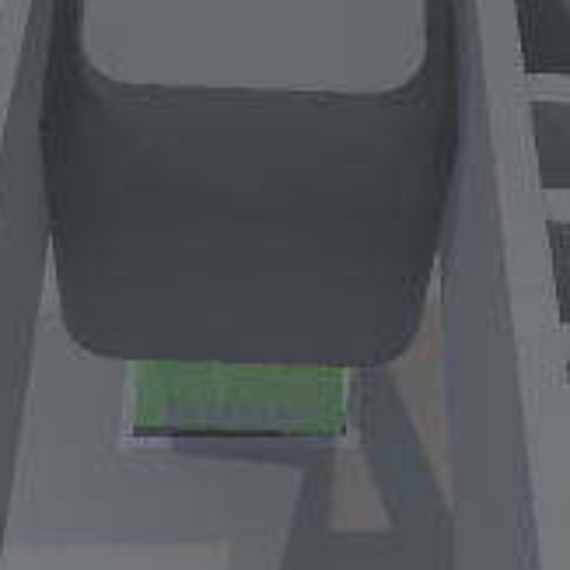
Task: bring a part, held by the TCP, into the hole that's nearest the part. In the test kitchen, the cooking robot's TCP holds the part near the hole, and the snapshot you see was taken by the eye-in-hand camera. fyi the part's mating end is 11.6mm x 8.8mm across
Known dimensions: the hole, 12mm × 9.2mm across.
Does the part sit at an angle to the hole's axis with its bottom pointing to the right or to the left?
Left

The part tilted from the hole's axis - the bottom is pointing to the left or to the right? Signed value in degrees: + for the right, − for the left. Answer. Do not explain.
-6.1

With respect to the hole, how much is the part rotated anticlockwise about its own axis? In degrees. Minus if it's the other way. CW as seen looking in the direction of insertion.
0.0

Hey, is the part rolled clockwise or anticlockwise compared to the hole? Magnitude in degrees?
0.0°

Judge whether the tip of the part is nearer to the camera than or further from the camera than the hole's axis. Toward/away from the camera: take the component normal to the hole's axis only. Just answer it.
Nearer

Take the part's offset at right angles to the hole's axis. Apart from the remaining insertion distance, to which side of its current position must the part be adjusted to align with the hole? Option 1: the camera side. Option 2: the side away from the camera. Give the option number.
2

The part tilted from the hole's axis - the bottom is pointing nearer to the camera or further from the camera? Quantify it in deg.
1.9° further

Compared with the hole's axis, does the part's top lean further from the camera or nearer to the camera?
Nearer
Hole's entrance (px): [242, 376]
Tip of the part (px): [238, 373]
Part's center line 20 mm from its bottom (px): [246, 204]
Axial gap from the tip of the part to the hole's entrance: 2.3 mm
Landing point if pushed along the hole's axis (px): [242, 389]
